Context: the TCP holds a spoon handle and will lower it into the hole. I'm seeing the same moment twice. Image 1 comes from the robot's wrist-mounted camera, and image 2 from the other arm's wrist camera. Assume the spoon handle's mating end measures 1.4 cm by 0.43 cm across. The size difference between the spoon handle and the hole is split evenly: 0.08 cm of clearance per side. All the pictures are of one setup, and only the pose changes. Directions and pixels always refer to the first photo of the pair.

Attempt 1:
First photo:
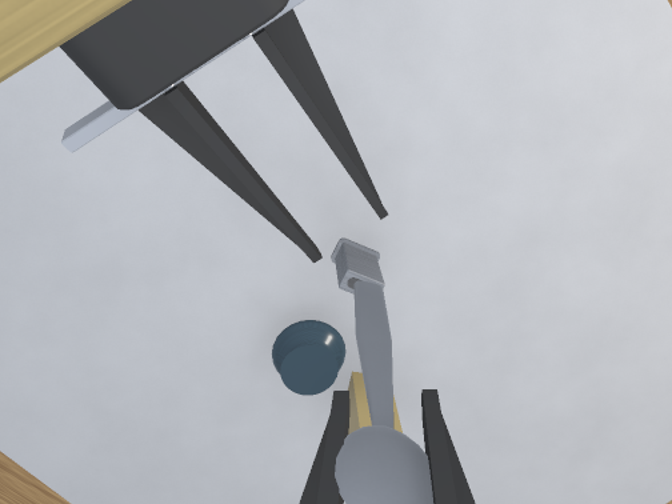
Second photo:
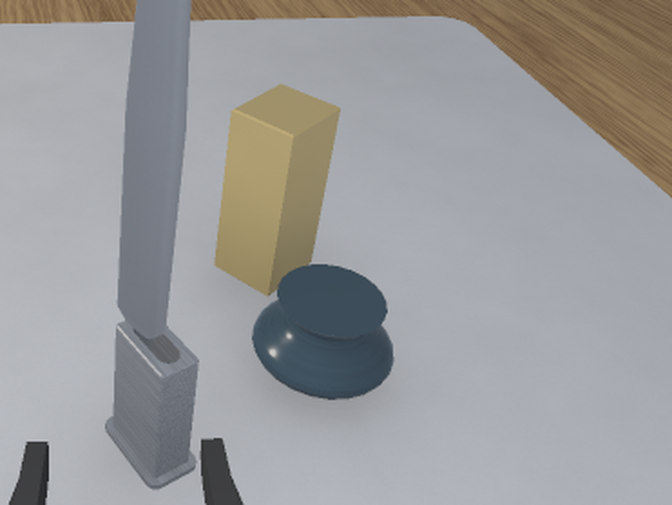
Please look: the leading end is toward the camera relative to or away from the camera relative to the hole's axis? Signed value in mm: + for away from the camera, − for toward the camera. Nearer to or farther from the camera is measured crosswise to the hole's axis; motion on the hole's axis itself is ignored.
-3.6
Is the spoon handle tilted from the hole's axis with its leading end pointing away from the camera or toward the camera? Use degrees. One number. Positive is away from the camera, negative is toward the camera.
6
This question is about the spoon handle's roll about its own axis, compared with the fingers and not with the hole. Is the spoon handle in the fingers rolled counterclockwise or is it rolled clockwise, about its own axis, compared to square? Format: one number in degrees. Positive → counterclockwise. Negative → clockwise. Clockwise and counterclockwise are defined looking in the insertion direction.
-15
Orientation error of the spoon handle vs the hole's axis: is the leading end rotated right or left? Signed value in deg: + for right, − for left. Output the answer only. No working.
3
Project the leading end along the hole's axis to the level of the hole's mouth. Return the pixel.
(366, 278)
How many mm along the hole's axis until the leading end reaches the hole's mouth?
6.7 mm

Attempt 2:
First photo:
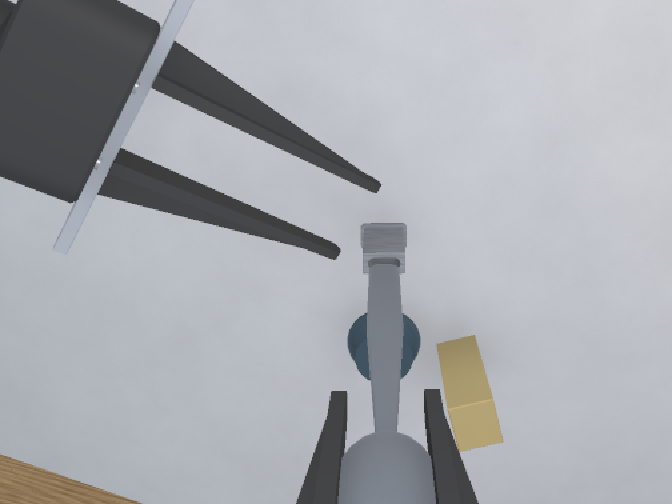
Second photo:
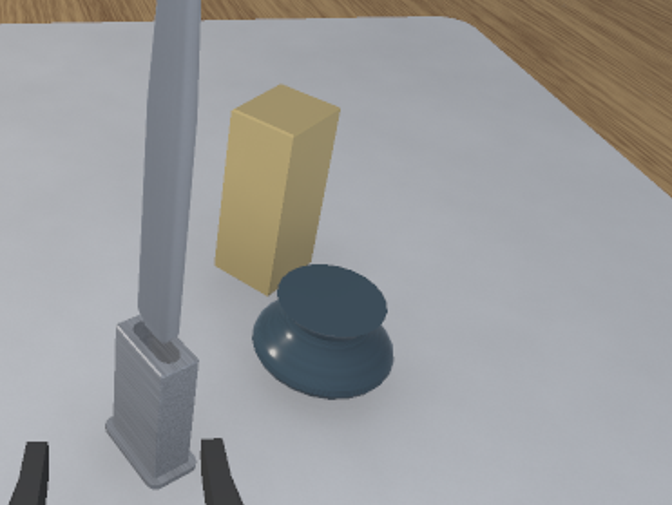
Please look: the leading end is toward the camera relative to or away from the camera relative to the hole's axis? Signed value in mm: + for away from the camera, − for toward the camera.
0.0
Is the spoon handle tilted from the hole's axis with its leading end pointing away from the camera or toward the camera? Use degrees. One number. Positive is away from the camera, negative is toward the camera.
0
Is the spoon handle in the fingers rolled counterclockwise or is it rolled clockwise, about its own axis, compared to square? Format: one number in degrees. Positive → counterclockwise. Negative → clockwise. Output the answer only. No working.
0
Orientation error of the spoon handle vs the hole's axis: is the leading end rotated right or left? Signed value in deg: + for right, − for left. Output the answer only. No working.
0
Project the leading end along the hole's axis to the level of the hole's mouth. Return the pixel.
(384, 263)
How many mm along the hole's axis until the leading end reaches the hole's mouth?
3.2 mm
